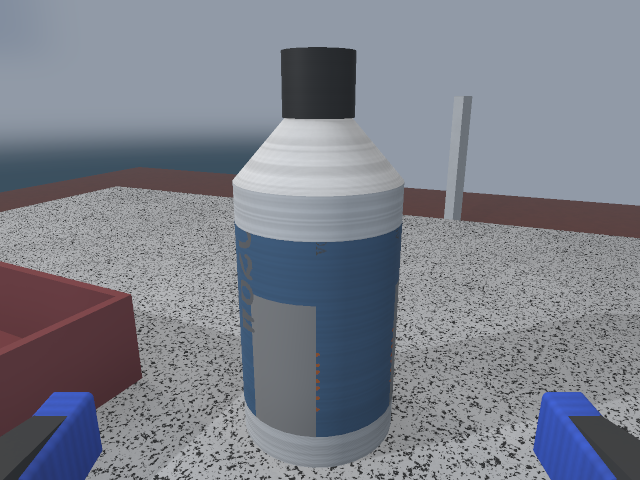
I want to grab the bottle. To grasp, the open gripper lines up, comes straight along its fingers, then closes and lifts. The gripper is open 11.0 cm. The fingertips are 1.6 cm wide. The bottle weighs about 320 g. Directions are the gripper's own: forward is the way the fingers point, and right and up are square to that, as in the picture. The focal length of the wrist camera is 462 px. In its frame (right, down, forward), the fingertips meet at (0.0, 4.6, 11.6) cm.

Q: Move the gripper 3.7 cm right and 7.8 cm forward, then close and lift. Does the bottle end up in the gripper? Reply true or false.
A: false

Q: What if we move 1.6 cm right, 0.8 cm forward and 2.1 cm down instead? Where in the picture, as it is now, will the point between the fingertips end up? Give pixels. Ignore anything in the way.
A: (375, 463)

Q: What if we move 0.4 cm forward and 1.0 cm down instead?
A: (318, 442)
